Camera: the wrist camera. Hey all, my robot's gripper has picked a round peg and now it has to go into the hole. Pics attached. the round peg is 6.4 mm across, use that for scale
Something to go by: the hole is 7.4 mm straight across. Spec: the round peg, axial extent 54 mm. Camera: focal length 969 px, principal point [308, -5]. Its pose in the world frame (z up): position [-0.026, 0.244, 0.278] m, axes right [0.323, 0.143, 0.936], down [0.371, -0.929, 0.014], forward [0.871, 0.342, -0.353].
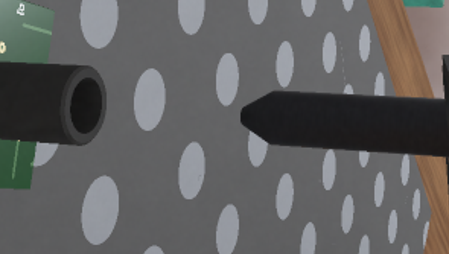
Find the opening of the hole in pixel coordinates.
[86, 105]

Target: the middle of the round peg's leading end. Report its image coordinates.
[244, 115]

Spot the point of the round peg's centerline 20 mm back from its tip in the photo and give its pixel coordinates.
[408, 125]

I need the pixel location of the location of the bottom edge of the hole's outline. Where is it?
[84, 133]

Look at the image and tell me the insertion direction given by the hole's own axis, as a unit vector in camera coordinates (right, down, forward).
[-0.94, -0.01, 0.35]

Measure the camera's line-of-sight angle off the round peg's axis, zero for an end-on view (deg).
66°

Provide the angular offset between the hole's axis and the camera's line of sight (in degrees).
57°

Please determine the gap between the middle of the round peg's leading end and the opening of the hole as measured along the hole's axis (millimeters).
25 mm

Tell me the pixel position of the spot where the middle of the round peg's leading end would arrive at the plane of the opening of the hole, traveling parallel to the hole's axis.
[65, 104]

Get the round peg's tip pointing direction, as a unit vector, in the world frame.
[0.00, 0.00, -1.00]

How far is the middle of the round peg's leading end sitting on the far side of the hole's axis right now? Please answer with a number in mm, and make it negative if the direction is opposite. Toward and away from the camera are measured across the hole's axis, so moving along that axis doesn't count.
-5

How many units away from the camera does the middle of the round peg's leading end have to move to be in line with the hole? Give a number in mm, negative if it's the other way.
5

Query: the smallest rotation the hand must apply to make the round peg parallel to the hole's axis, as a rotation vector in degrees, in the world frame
[0, 0, 0]

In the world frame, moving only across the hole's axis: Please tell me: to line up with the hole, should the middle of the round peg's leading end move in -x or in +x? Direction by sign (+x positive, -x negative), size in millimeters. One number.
5

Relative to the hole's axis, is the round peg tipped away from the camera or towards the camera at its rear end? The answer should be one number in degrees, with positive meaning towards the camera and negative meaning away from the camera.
0

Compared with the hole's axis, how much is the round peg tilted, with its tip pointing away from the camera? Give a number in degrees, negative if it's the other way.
0

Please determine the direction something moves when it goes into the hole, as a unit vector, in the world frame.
[0.00, 0.00, -1.00]
